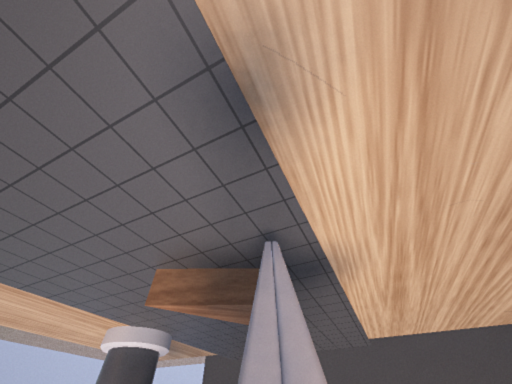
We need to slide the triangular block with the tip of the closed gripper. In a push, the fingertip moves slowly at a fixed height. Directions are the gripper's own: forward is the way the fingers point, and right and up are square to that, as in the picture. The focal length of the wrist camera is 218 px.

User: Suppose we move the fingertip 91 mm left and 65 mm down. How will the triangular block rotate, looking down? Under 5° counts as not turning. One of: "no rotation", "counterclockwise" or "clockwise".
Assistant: counterclockwise

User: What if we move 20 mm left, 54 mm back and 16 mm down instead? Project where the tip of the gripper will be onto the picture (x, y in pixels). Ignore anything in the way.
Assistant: (236, 356)

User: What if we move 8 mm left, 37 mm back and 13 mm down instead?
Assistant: (259, 315)

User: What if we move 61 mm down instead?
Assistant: (267, 285)

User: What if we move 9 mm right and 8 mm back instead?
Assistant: (287, 255)
